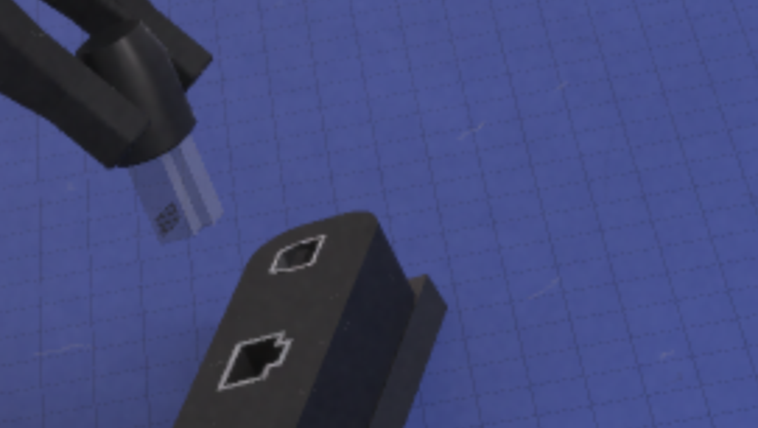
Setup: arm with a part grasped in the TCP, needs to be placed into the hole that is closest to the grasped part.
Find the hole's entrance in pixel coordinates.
x=251, y=361
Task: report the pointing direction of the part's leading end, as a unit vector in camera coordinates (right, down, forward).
[0.36, 0.88, 0.30]
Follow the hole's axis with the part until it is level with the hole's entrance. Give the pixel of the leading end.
x=258, y=356
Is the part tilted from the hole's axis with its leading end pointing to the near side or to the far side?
near side
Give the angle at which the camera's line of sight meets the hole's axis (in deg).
65°
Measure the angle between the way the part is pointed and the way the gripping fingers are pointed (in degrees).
31°
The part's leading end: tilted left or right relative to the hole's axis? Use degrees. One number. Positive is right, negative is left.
-4
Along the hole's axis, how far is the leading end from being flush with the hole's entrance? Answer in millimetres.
26.5 mm
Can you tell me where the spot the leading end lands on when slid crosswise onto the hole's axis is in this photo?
x=183, y=231
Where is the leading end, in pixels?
x=190, y=226
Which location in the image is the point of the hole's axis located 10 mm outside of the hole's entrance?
x=225, y=312
